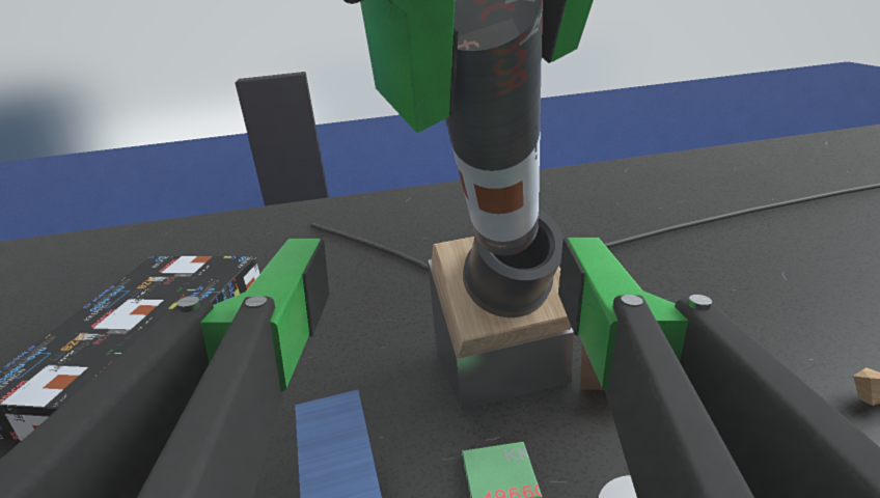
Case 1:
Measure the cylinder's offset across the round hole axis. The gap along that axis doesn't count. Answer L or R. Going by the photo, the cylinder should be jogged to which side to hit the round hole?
R

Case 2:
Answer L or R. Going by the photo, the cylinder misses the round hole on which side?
L

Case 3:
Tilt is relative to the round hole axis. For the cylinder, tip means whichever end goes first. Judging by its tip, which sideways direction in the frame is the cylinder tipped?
Right

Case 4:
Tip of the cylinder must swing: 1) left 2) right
1

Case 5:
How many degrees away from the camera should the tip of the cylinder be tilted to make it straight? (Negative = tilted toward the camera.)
-14°

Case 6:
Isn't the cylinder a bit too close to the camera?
Yes

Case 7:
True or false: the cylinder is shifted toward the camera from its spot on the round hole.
True

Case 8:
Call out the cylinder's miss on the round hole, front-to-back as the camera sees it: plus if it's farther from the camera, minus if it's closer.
-3.6 mm
